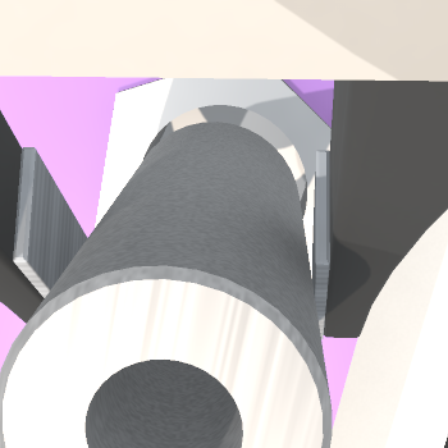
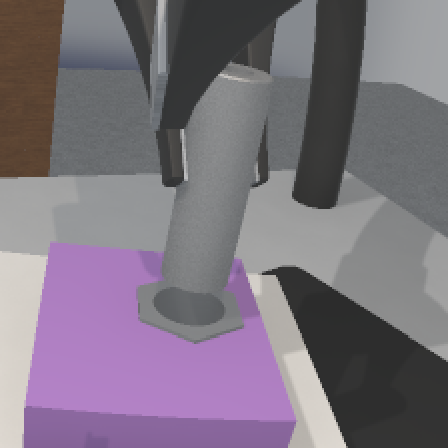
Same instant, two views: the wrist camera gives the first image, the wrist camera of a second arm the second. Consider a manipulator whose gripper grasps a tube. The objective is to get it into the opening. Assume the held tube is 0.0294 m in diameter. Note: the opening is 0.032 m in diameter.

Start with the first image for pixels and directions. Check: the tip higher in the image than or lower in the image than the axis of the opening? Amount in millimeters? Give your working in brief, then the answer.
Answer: Tip at (216, 208), opening at (223, 192)
Gap along the axis ≈ 15.1 mm
Pushed straight in, it lands at (222, 190)
Its miss has a component of 1.4 px up in the image
Scale that way ≈ 5.28 px/mm
Offset = 1.4 / 5.28 = 0.3 mm
Answer: Higher, 0.3 mm

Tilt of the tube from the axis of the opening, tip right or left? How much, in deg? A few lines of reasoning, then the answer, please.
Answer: Tip at (216, 208)
50 mm back along its center line: (196, 294)
If it were straight, that would be at (182, 294)
The difference has a component of 14.0 px right
At about 7.96 px/mm, that's 14.0 / 7.96 = 1.8 mm
Its back end leans asin(1.8 / 50) = 2° that way, so its tip points left
Answer: Left, 2°
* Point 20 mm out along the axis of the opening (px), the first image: (214, 216)
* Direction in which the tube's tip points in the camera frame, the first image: [-0.05, -0.39, 0.92]
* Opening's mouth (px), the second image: (189, 305)
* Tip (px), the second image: (194, 275)
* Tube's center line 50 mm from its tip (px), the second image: (217, 167)
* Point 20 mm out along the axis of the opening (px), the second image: (196, 266)
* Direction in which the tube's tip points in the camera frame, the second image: [-0.15, 0.93, 0.34]
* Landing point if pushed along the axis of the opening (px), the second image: (189, 305)
